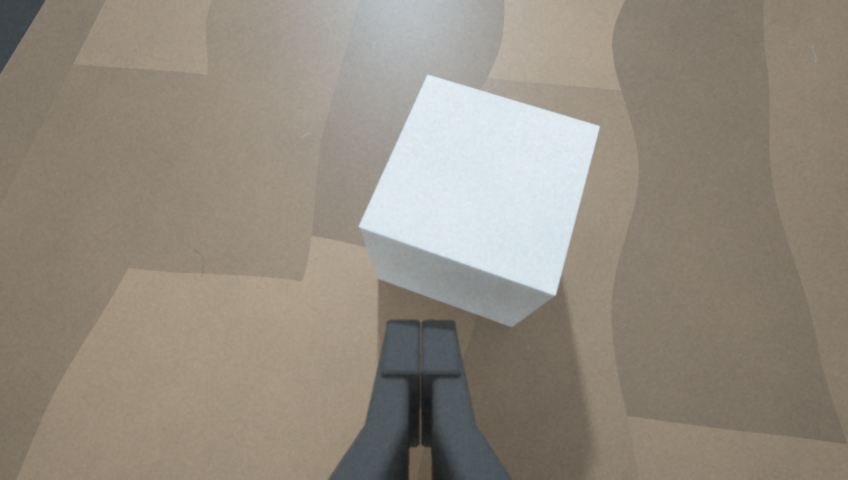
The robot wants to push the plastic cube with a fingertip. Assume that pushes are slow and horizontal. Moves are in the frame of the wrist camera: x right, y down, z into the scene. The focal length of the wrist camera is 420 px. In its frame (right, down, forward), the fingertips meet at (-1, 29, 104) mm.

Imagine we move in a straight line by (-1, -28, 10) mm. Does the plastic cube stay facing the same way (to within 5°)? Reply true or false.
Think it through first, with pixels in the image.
The push goes from (420, 356) to (418, 242).
In the image, it goes mostly up.
The center of mass is at (473, 212).
The push's line passes left of the center of mass.
Pushing up, left of the center of mass, turns it clockwise.
Answer: false
